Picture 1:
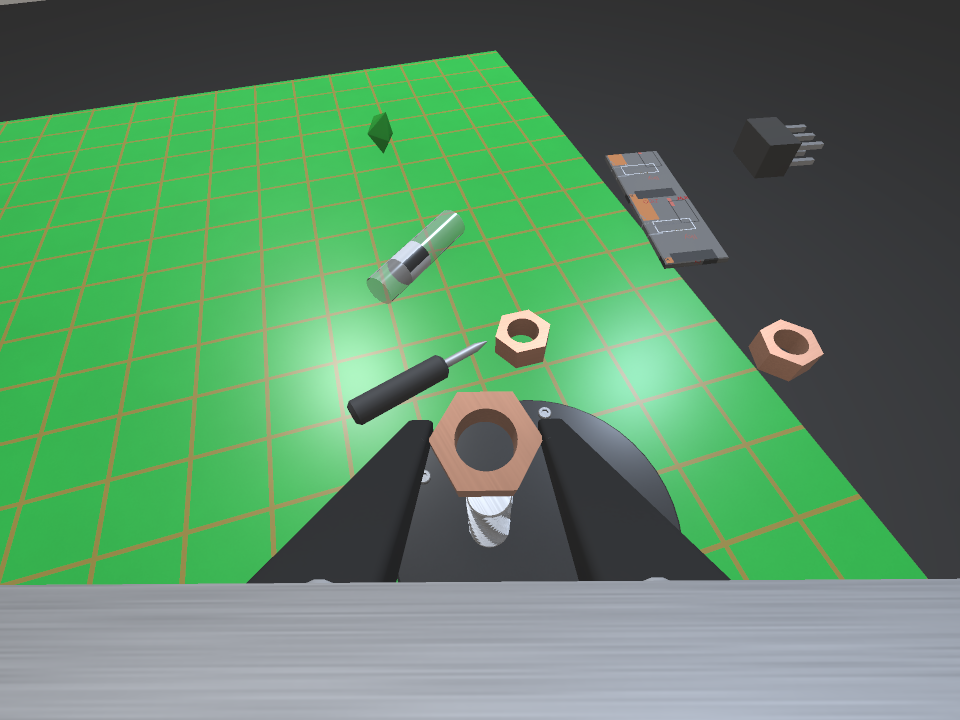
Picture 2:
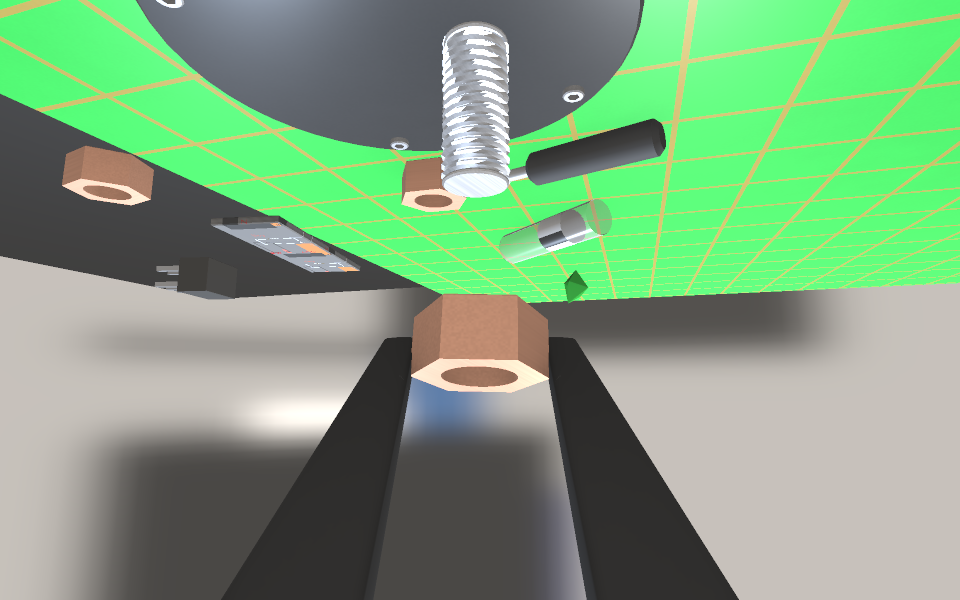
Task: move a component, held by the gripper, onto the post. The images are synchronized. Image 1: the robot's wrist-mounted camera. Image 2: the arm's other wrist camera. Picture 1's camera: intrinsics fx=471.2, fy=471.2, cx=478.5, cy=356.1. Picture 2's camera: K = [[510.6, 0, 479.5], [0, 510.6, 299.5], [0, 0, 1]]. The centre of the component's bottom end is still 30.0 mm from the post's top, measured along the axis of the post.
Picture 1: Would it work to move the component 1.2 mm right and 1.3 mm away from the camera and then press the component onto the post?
Not yet. That move goes the wrong way. Tilt the component's rear end 14 degrees away from the camera, pivoting on its leading end. Move the component 1.2 mm right and 1.3 mm towards the camera. Then guide it straight on.
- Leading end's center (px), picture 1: (484, 449)
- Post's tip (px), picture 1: (489, 493)
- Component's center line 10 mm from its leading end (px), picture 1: (485, 442)
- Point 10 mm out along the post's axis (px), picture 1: (489, 481)
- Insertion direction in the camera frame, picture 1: [0.02, 0.60, 0.80]
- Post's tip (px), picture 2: (475, 186)
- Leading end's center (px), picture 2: (480, 317)
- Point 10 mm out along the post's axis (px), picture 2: (475, 228)
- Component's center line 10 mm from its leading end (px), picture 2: (479, 360)
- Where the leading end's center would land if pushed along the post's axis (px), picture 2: (480, 188)
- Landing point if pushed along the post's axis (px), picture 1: (485, 489)
